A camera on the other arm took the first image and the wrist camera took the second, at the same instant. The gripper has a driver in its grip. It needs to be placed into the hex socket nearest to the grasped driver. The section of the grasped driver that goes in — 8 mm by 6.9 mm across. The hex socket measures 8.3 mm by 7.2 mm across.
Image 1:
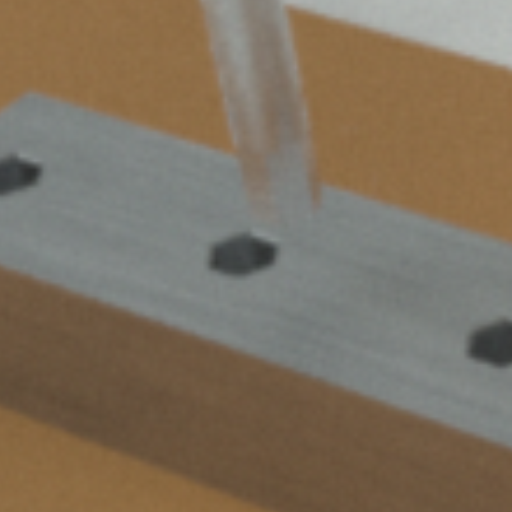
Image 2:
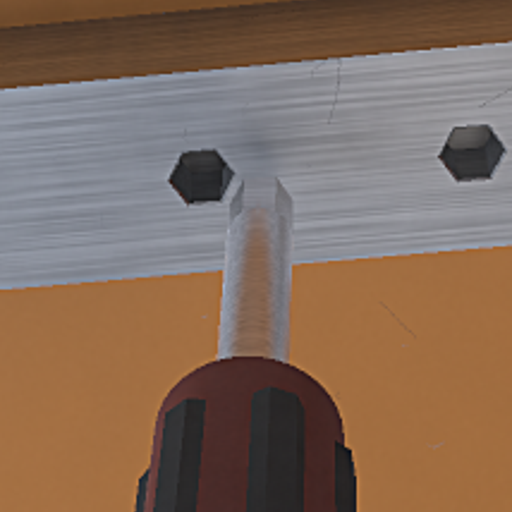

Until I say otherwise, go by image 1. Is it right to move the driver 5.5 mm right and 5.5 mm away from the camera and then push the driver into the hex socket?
Not yet. That move goes the wrong way. Turn the driver 2.8° counterclockwise, as seen from its tail end. Move the driver 5.5 mm left and 5.5 mm away from the camera. Then push it straight in.
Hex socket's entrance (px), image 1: [243, 253]
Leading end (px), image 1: [288, 209]
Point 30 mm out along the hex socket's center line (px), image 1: [198, 21]
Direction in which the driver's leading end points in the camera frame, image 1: [0.06, 0.83, 0.56]
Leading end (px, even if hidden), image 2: [261, 200]
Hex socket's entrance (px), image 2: [202, 177]
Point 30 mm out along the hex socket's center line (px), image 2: [195, 285]
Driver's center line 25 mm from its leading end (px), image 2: [256, 298]
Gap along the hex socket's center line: 8.5 mm
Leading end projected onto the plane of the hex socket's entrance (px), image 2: [262, 172]
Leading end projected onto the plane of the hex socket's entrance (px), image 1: [299, 272]
